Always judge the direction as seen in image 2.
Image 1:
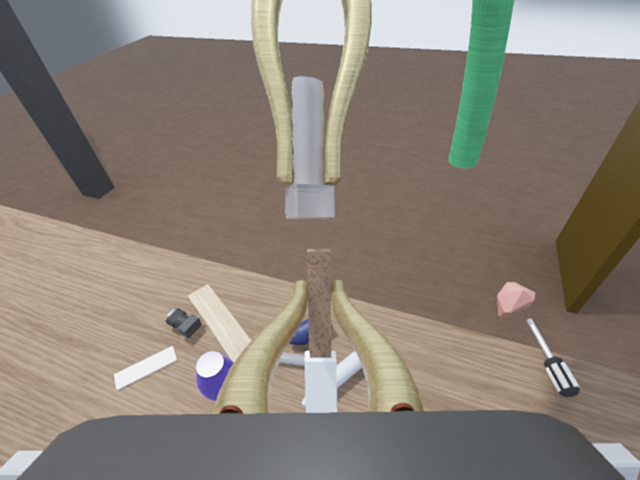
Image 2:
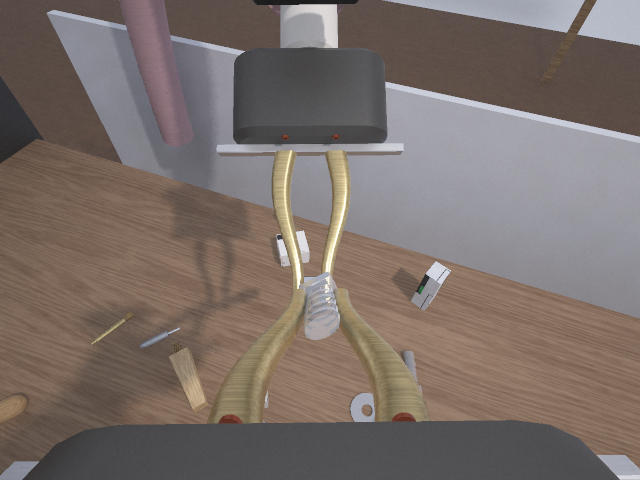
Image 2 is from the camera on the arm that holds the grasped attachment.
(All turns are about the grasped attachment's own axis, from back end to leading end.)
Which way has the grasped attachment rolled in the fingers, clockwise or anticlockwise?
Anticlockwise
